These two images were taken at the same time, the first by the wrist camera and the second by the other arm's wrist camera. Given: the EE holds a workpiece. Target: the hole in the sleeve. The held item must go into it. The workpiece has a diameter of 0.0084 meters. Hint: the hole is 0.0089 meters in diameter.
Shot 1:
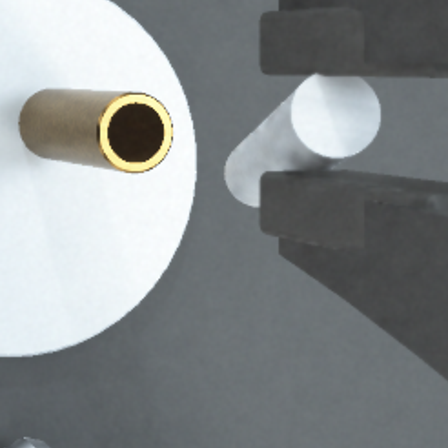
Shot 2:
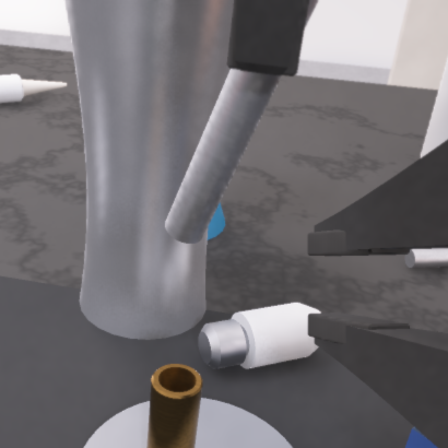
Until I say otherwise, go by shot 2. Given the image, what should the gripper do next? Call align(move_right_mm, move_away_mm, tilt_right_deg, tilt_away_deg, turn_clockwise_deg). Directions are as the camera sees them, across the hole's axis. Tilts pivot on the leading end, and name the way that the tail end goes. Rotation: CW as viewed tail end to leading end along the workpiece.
align(1.6, -3.9, -15, 12, 0)
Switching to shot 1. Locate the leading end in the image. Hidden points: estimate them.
(258,173)
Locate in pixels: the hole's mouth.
(136,132)
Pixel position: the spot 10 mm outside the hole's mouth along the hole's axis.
(161,135)
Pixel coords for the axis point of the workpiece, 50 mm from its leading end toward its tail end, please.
(327,120)
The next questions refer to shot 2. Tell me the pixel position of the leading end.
(184,229)
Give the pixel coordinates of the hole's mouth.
(177,379)
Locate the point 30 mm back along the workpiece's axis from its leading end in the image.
(239,108)
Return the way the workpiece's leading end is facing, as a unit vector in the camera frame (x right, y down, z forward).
[-0.32, 0.68, 0.66]
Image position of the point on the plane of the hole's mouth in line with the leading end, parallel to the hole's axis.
(171,367)
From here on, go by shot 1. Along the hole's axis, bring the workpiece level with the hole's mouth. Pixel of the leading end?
(149,157)
